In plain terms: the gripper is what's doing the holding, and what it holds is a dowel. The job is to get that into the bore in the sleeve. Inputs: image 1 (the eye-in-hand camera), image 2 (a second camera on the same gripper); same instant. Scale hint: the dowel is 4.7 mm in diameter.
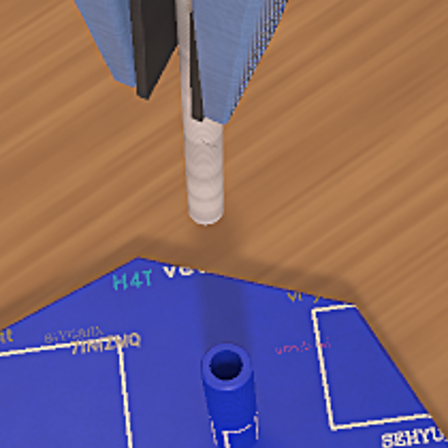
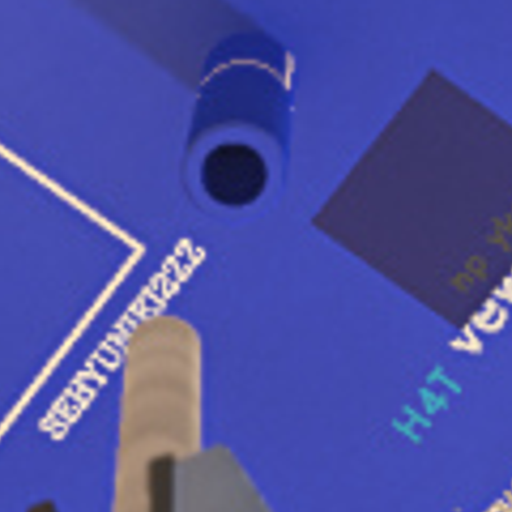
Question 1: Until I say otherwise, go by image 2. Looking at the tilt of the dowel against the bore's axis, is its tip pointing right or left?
Left

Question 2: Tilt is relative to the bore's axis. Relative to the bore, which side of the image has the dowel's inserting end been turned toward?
Left

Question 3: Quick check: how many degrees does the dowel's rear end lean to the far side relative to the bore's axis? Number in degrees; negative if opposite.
-2

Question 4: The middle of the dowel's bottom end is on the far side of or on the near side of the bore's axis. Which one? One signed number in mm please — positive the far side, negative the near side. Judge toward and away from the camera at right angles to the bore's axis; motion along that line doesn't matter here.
-1.6

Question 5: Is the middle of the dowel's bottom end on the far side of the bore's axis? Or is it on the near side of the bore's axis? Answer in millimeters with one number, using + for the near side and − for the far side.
1.6
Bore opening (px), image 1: [226, 365]
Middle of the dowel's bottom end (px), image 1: [206, 208]
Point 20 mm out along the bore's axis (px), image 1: [218, 311]
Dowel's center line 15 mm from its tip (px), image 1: [203, 149]
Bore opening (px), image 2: [233, 174]
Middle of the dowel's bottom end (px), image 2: [163, 350]
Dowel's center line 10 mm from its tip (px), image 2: [161, 408]
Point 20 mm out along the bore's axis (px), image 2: [221, 255]
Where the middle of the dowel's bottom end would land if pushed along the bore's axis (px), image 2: [204, 149]
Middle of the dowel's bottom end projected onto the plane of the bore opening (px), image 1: [225, 347]
